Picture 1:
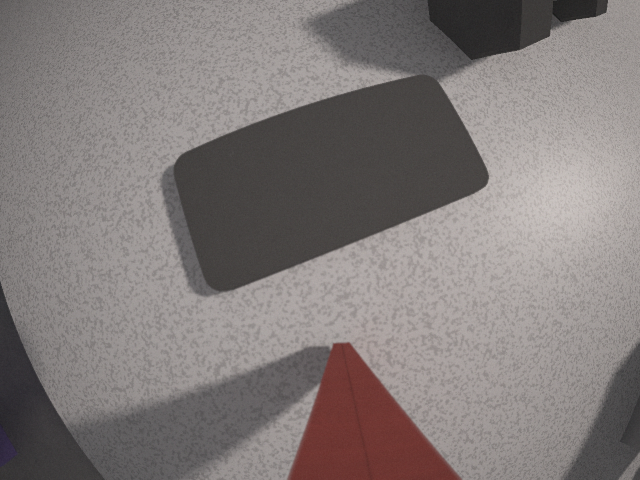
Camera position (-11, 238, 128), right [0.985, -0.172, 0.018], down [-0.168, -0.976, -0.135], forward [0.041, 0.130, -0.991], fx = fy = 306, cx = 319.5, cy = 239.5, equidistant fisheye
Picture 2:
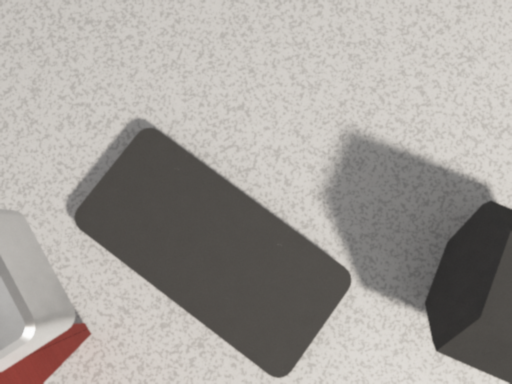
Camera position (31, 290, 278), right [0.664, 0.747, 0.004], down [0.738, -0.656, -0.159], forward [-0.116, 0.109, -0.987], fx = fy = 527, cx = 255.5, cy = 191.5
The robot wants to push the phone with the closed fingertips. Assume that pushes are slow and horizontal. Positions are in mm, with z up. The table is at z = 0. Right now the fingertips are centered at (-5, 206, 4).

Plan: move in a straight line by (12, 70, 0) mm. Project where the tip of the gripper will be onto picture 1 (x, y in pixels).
(340, 184)

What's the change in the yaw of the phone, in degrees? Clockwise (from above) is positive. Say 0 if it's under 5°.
0
